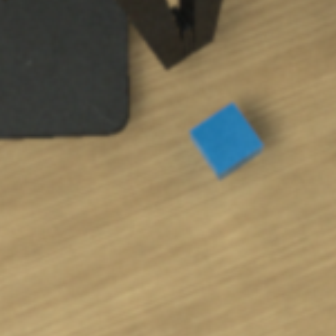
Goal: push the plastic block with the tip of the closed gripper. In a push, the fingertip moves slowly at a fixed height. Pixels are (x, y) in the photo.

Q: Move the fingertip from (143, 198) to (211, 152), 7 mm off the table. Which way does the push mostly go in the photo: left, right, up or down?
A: right

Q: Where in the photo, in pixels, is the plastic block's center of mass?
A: (226, 142)

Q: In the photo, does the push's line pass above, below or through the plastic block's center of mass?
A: Through it

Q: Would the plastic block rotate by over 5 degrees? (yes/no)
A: no
